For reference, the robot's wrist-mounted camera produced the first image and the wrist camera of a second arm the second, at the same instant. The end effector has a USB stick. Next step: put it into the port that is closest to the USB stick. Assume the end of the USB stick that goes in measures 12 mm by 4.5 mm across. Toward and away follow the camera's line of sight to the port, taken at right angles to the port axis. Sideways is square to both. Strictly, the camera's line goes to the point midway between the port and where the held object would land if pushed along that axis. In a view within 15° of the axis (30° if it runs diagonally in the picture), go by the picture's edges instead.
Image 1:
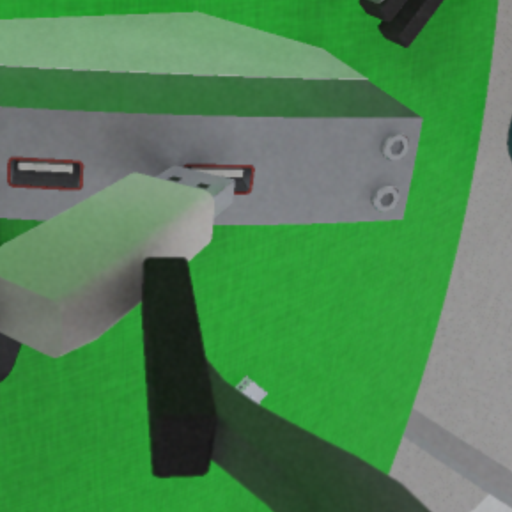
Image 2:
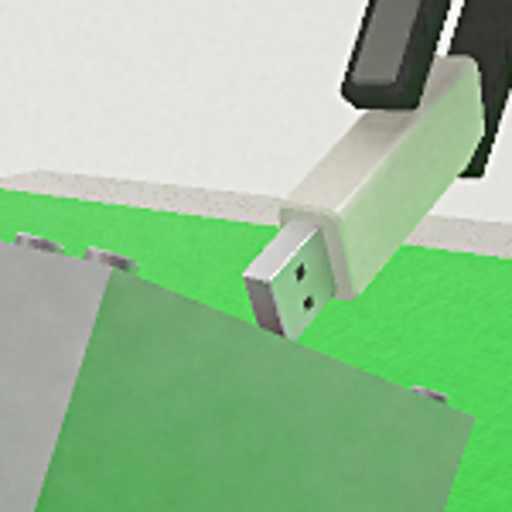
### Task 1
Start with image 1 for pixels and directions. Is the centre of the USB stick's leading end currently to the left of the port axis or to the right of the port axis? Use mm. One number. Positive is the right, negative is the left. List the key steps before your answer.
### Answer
Tip at [203, 183], port at [217, 179]
Gap along the axis ≈ 3.5 mm
Pushed straight in, it lands at [200, 175]
Its miss has a component of 14.6 px to the left
Scale that way ≈ 5.56 px/mm
Offset = 14.6 / 5.56 = 2.6 mm
=> -2.6
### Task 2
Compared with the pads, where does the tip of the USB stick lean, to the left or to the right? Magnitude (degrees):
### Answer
Right, 34°
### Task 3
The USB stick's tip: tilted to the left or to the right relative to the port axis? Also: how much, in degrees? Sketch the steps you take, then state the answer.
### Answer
Tip at [203, 183]
30 mm back along its center line: [107, 252]
If it were straight, that would be at [238, 273]
The difference has a component of 114.8 px to the left
At about 7.32 px/mm, that's 114.8 / 7.32 = 15.7 mm
Its tail end leans asin(15.7 / 30) = 32° that way, so its tip points to the right
=> Right, 32°
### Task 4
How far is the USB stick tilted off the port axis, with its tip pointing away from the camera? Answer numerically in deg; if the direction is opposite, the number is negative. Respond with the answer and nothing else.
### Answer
18
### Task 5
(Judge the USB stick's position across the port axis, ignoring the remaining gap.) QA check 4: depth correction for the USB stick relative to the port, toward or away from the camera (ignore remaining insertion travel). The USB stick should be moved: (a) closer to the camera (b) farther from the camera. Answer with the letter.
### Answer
b
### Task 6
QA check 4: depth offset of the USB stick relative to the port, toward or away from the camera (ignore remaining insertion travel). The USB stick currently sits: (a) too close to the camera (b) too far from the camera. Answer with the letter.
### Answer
a
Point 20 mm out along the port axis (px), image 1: [241, 231]
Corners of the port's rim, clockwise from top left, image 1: [185, 166], [252, 167], [248, 191], [182, 191]
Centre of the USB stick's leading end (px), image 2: [265, 312]
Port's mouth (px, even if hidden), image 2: [238, 331]
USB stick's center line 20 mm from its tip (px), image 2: [347, 218]
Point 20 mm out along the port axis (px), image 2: [287, 181]
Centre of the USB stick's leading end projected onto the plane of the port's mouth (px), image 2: [256, 338]
